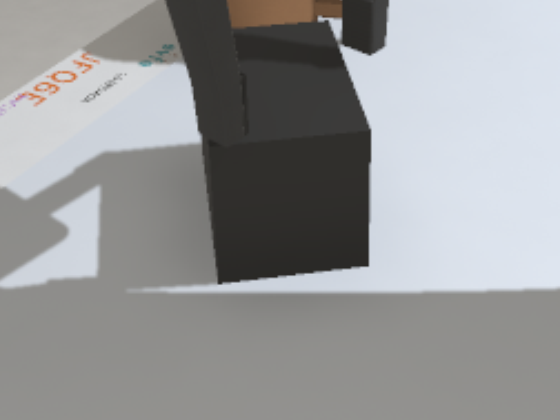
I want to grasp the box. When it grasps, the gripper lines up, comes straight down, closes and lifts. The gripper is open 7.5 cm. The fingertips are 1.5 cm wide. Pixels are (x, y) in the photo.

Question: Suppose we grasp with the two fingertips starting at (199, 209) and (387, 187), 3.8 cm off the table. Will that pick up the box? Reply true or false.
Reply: true
